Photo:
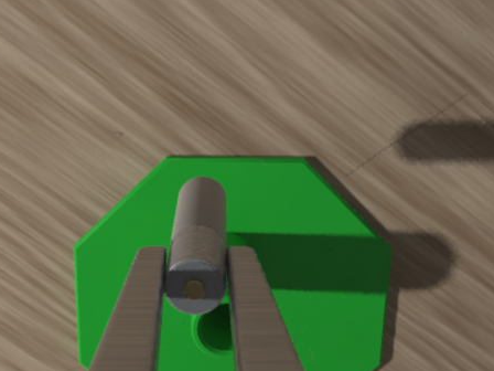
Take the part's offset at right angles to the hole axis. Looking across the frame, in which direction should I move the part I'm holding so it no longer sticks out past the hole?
To the right.
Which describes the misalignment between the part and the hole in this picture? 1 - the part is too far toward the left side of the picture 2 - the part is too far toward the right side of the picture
1
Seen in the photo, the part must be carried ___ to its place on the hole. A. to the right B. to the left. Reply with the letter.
A
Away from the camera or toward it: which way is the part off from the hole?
toward
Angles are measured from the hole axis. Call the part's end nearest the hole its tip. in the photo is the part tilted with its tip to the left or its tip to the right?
right
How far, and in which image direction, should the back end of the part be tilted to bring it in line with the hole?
2.1° to the right
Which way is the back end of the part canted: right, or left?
It's canted left.
